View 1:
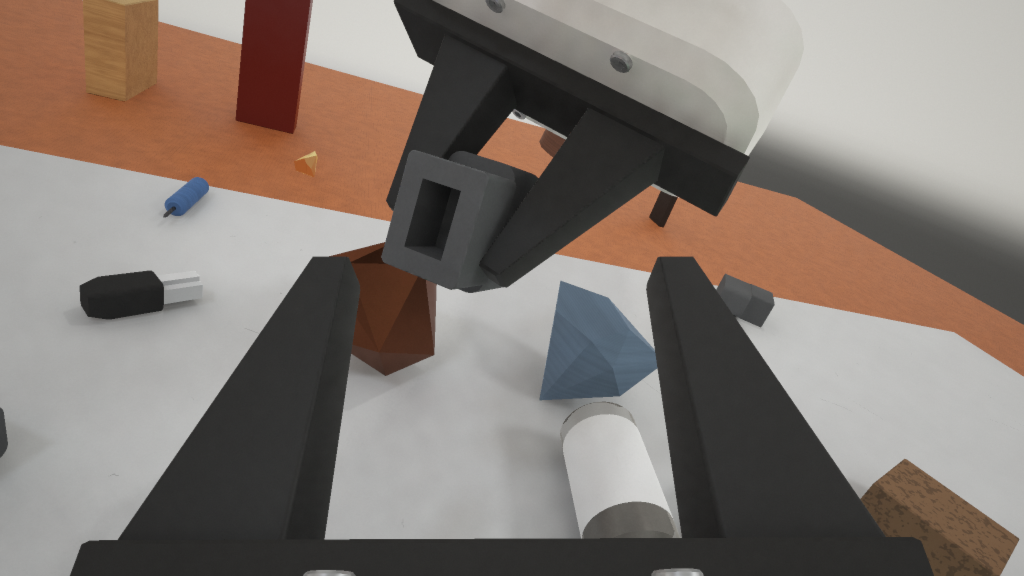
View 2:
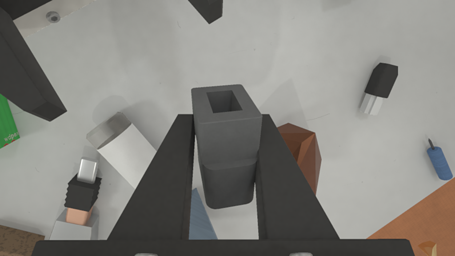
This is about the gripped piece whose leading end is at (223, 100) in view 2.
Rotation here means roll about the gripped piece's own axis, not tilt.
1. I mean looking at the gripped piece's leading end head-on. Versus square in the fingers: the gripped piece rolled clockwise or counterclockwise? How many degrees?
counterclockwise, 11.6 deg
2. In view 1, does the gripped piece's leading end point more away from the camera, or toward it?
toward
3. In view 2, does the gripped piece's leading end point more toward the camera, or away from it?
toward
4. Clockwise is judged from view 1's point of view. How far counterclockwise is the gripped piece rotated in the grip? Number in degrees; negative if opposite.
+11.6
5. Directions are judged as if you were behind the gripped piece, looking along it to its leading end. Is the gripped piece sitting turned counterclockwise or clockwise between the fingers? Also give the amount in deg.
clockwise, 11.6 deg
